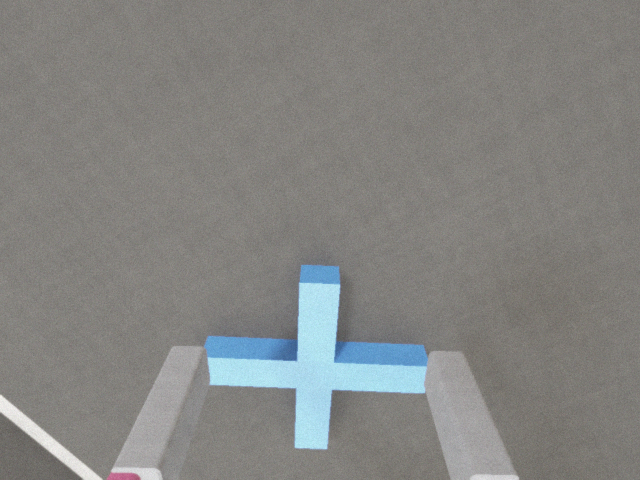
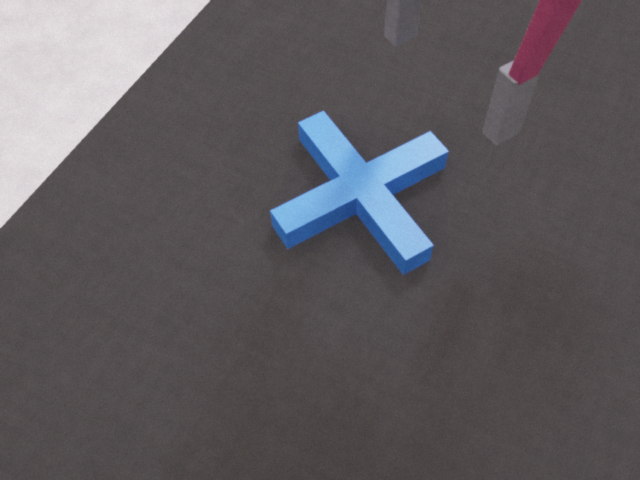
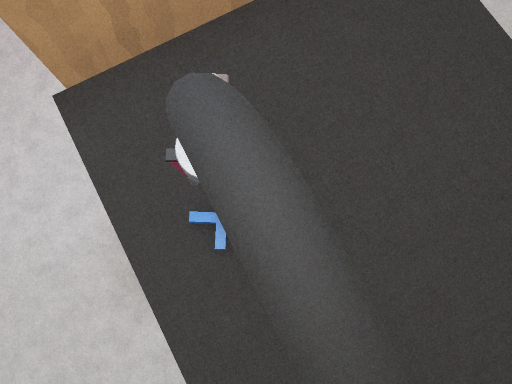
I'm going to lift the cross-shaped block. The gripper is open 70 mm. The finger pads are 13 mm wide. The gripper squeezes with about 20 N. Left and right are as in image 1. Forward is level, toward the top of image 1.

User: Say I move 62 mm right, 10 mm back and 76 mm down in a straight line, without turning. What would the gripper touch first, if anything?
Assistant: The cross-shaped block
